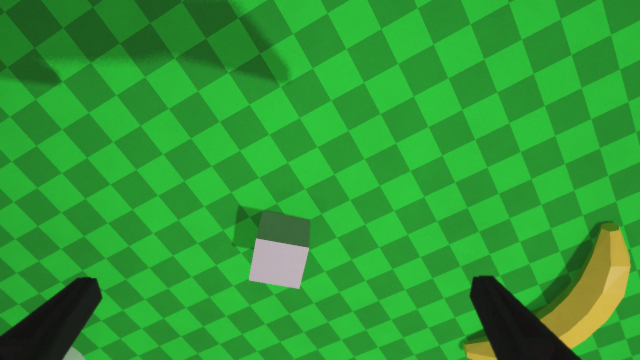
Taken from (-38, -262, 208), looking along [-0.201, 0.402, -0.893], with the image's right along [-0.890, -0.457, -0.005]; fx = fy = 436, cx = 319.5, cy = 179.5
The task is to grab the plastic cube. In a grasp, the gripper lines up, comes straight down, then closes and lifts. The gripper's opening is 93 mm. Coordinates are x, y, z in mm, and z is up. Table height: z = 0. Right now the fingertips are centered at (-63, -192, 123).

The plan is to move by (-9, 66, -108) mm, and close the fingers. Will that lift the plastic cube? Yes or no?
Yes

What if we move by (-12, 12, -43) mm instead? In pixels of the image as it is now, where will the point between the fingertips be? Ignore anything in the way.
(309, 241)

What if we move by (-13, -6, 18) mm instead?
(343, 344)
